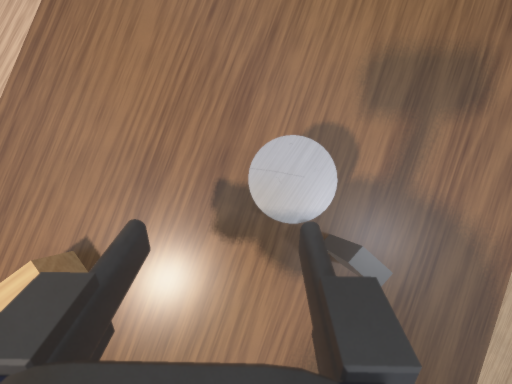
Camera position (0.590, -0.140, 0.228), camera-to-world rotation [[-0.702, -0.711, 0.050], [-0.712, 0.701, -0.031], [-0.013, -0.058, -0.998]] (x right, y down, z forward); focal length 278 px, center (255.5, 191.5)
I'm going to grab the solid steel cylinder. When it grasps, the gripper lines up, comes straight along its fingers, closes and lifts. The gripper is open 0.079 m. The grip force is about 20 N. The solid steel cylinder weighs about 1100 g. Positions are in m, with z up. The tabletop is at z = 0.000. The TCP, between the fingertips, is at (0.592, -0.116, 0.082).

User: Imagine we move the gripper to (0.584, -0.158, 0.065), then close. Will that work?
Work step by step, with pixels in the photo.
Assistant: Open fingertips: (221, 193) and (356, 194)
Their height above the table: 0.065 m
Way in: clear.
The fingers overlap it by 0.023 m from their tips.
Width at the pads: 0.046 m
Once gripped, the pads press on it about 5° from head-on.
Weight: about 1100 g
Center of mass: (285, 185)
The pads can hold that.
Answer: Yes.
